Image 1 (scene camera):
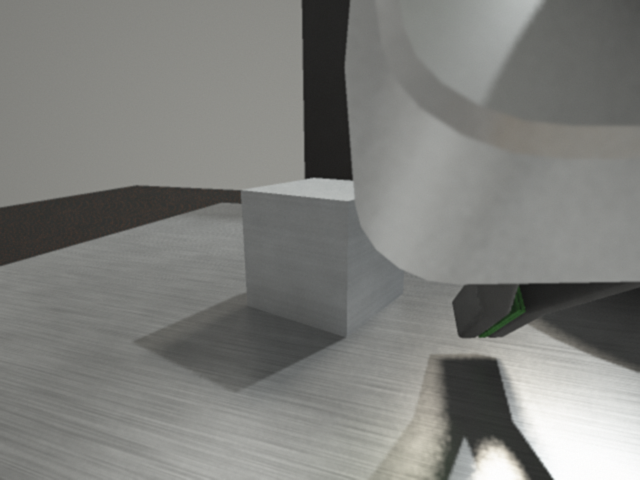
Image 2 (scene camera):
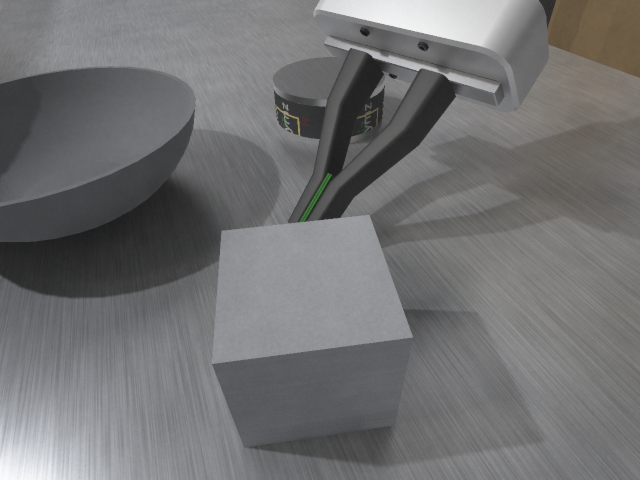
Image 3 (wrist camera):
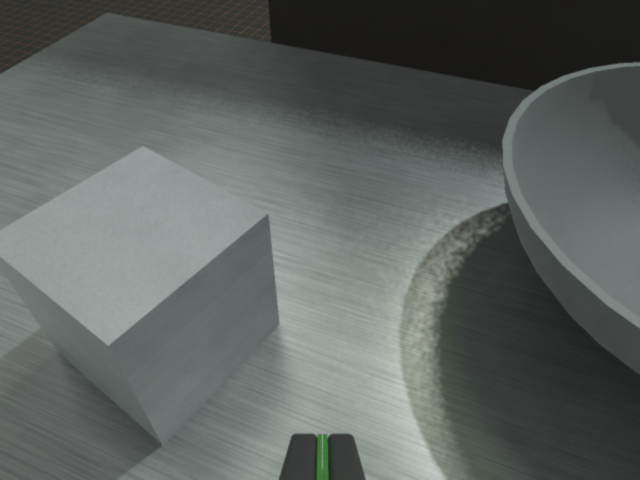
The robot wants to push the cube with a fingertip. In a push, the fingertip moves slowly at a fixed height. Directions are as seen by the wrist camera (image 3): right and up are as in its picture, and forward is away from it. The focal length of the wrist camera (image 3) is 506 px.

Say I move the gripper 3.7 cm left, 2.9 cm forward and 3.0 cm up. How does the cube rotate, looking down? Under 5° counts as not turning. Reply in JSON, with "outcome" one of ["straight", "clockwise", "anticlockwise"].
{"outcome": "anticlockwise"}

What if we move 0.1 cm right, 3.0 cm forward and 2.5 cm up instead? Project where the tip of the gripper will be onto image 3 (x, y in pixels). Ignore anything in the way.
[323, 345]

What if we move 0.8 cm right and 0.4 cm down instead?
[351, 475]

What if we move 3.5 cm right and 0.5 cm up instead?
[449, 440]
